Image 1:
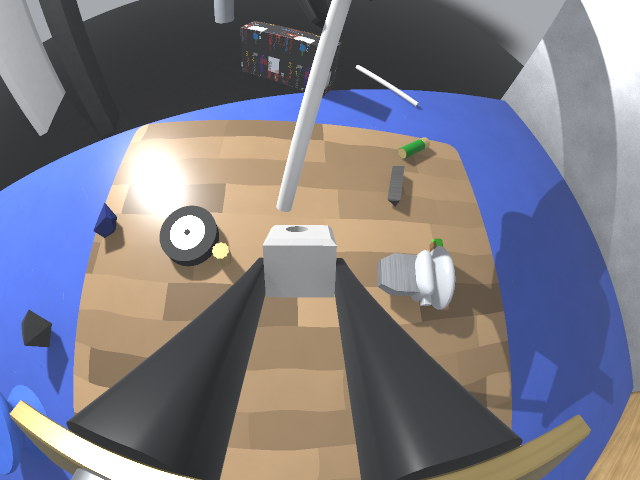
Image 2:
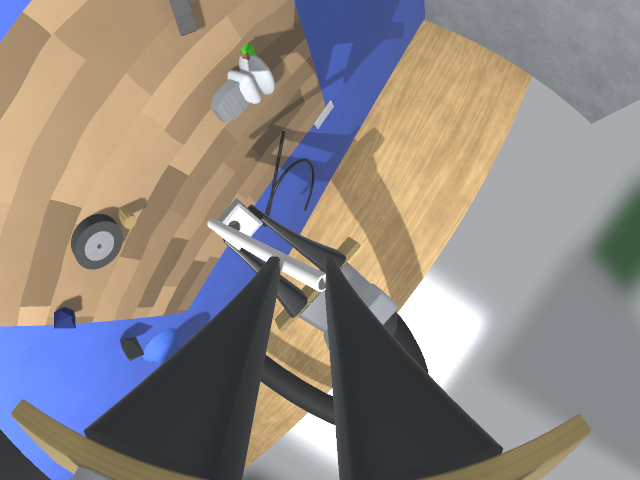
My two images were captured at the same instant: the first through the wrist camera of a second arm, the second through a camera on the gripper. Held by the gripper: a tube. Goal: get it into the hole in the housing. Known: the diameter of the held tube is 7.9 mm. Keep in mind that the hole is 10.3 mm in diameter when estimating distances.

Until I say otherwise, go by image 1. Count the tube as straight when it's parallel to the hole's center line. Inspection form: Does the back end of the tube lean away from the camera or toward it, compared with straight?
The back end leans 17° toward the camera.
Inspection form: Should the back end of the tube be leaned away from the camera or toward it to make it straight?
The back end should be leaned 17° away from the camera.
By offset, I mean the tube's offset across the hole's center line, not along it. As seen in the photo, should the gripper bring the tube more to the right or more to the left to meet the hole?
It should bring it more to the right.
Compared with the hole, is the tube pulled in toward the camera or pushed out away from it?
Pushed out
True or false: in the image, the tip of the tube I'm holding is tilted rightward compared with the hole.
False
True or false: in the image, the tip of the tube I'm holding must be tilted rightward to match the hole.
True
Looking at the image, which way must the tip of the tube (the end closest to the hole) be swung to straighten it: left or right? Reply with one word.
right
